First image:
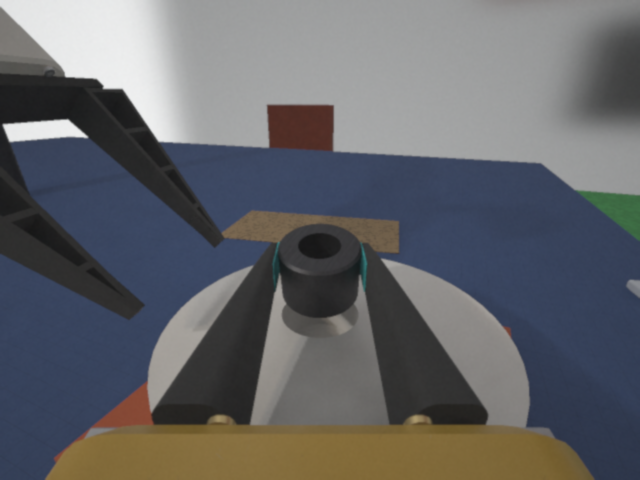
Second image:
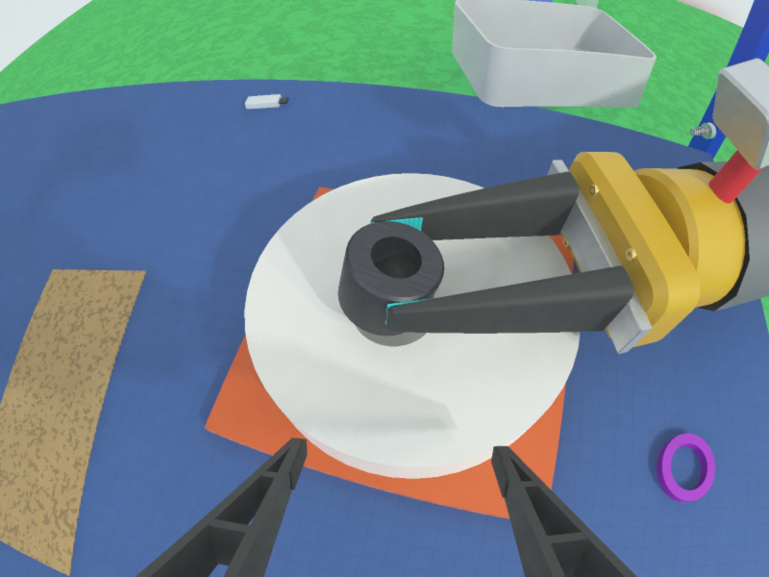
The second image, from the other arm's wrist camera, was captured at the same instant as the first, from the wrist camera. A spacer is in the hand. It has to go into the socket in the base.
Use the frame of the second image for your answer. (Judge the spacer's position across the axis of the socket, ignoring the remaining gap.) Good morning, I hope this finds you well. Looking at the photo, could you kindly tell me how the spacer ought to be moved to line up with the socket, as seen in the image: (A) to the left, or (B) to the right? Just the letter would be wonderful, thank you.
B

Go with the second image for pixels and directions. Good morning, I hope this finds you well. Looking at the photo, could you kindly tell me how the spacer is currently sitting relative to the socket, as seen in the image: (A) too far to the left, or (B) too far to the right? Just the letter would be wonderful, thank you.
A

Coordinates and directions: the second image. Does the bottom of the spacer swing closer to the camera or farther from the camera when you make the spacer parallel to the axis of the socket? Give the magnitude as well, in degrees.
1° farther

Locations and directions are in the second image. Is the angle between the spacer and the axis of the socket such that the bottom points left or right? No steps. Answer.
left

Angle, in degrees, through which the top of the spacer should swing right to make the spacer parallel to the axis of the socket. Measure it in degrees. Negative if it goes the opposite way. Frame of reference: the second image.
-13

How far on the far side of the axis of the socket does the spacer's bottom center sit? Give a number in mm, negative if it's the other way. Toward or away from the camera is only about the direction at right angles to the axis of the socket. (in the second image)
-0.5
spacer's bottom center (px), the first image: [320, 288]
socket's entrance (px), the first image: [320, 312]
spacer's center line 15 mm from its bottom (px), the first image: [319, 264]
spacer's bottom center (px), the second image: [382, 295]
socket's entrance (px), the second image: [393, 307]
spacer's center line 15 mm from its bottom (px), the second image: [390, 274]
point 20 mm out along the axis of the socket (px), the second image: [393, 281]
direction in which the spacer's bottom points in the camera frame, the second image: [-0.20, 0.55, 0.81]
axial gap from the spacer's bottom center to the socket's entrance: 10.4 mm
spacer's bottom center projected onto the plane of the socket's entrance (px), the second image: [383, 308]
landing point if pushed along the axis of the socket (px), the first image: [320, 306]

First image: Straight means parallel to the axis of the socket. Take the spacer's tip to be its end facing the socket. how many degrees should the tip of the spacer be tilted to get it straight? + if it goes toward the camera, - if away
+13°

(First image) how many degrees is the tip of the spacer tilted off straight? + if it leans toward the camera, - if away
-13°

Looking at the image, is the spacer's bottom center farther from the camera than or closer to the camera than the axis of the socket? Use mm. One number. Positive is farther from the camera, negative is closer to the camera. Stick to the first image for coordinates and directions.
4.4
